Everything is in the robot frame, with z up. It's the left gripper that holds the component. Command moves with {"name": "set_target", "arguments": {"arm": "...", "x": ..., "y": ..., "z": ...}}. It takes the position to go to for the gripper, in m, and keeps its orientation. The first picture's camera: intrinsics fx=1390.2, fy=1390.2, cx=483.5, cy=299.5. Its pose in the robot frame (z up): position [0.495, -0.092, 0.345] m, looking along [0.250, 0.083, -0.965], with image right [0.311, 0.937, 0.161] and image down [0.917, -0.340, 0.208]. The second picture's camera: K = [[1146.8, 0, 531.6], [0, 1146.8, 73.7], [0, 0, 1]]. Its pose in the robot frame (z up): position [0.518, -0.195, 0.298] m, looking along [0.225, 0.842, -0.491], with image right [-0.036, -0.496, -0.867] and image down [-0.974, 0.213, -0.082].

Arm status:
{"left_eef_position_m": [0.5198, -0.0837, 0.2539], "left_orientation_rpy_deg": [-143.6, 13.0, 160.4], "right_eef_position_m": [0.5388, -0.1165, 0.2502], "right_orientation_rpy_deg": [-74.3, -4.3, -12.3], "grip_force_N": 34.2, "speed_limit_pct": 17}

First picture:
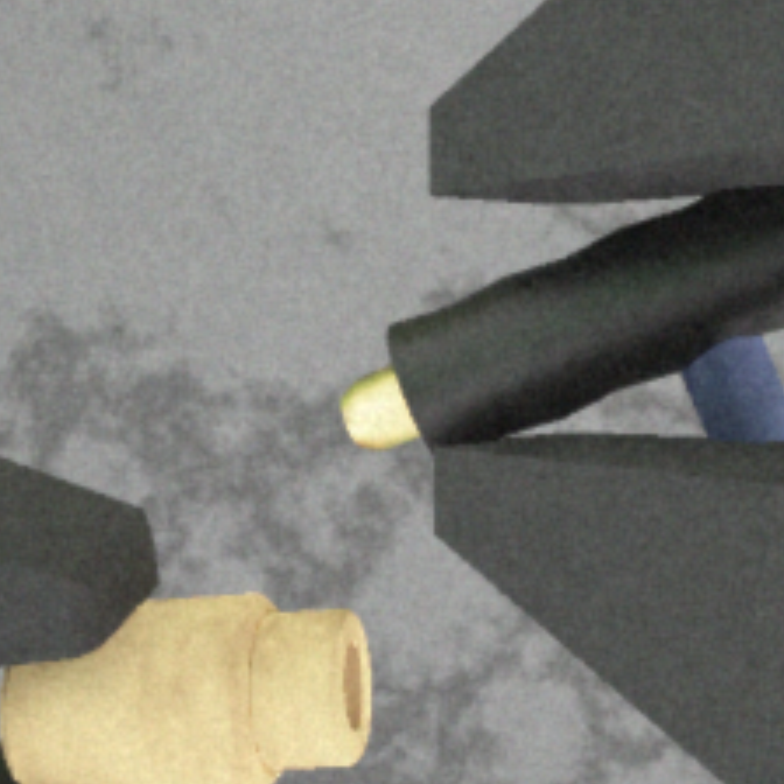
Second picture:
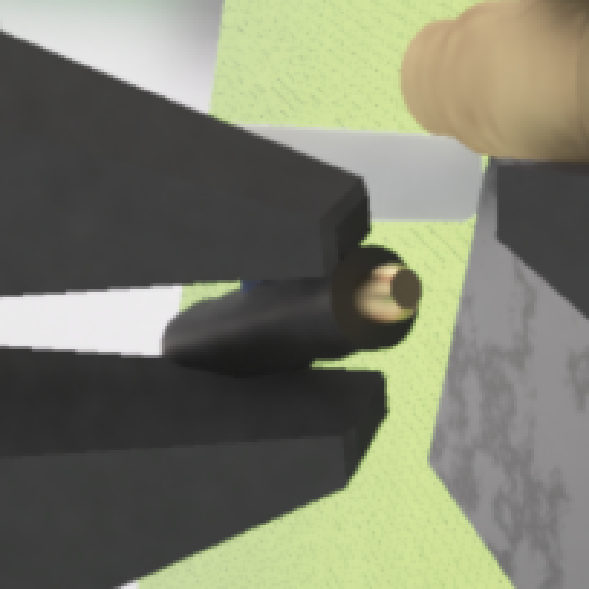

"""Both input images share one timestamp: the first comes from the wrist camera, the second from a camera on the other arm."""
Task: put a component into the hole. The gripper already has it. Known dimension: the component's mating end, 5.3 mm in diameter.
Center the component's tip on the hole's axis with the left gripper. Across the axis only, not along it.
{"name": "set_target", "arguments": {"arm": "left", "x": 0.5392, "y": -0.0874, "z": 0.2536}}

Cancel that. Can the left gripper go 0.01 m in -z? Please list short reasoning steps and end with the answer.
Now at [0.5198, -0.0837, 0.2539]
Move by [0.0000, 0.0000, -0.0100]
x: 0.5198 + 0.0000 = 0.5198
y: -0.0837 + 0.0000 = -0.0837
z: 0.2539 - 0.0100 = 0.2439
=> {"name": "set_target", "arguments": {"arm": "left", "x": 0.5198, "y": -0.0837, "z": 0.2439}}
